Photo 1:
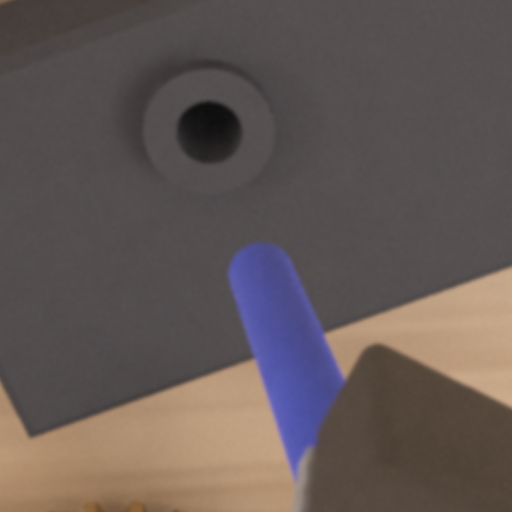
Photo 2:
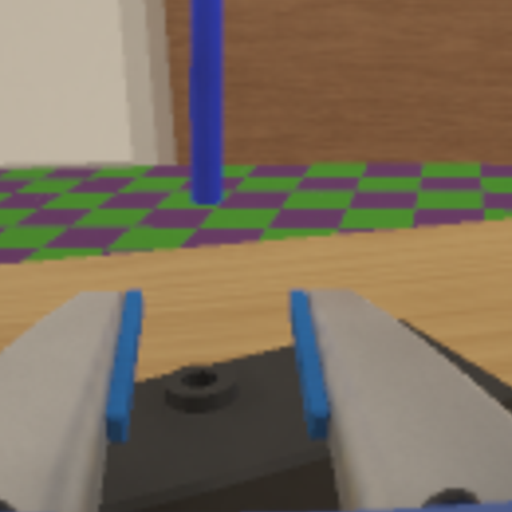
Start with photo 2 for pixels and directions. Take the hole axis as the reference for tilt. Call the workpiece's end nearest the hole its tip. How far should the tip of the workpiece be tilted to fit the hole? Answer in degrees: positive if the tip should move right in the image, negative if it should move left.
+4°
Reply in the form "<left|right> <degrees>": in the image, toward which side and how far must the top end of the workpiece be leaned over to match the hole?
left 4
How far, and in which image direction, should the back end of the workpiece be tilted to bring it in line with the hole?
4° to the left
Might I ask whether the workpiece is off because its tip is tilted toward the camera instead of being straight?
Yes
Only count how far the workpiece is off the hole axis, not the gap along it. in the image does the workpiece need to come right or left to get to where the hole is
left
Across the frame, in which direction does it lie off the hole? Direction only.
right
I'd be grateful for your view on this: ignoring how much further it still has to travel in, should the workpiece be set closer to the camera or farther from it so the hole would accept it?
farther
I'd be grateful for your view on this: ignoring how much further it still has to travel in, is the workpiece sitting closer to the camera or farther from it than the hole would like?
closer
